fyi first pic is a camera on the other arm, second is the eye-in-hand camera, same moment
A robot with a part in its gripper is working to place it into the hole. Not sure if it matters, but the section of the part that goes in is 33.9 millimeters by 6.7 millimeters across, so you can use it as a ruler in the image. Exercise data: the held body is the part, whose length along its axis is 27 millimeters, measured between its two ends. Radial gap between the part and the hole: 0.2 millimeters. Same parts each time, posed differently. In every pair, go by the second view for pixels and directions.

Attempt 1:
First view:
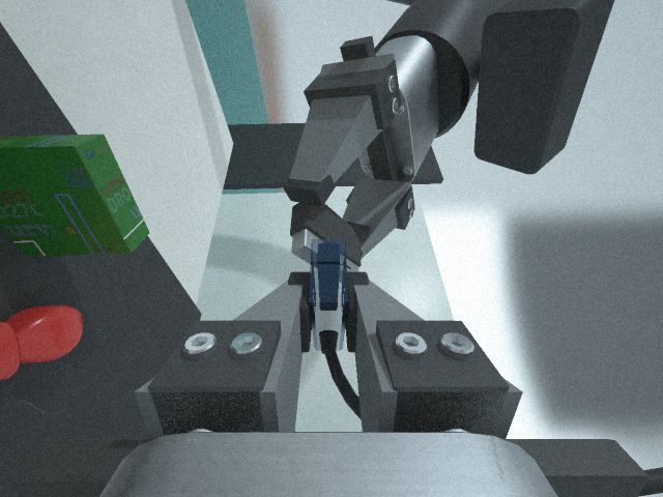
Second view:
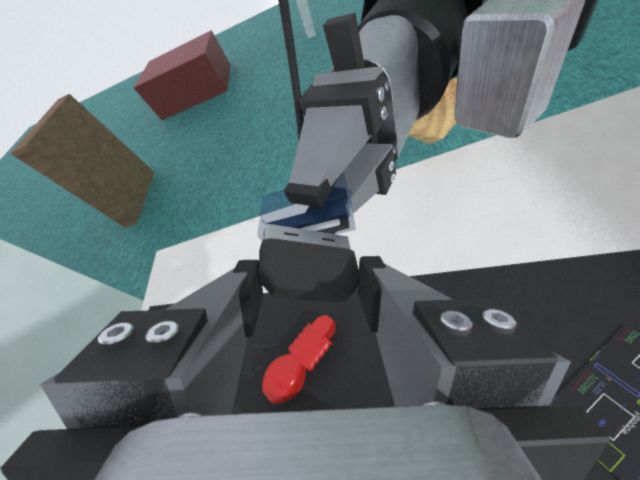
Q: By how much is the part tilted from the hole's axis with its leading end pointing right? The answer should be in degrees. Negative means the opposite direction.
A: -3.6

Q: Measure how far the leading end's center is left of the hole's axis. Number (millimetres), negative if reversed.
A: -0.1

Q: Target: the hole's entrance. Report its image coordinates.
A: (306, 233)

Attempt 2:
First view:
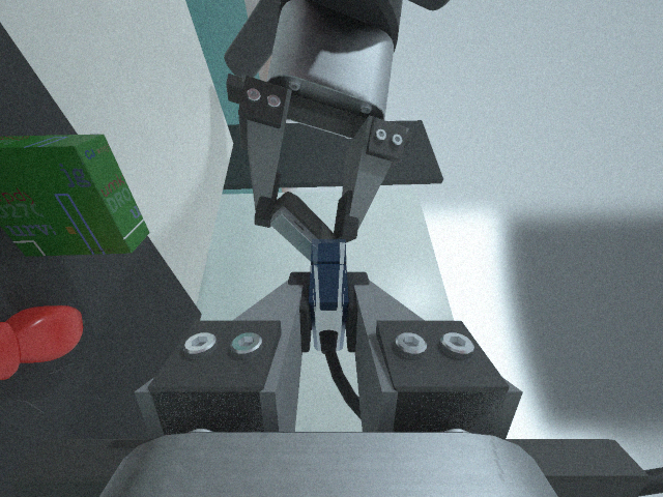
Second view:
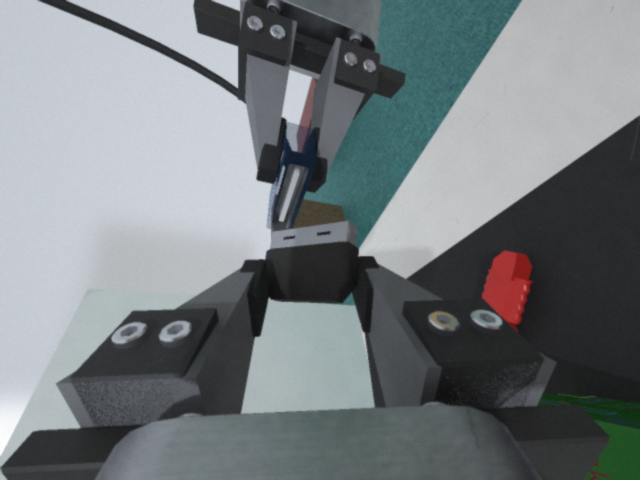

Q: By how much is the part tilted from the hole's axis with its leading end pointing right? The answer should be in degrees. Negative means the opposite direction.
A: 6.0

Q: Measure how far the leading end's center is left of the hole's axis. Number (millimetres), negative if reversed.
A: -9.0

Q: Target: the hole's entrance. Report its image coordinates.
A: (288, 200)
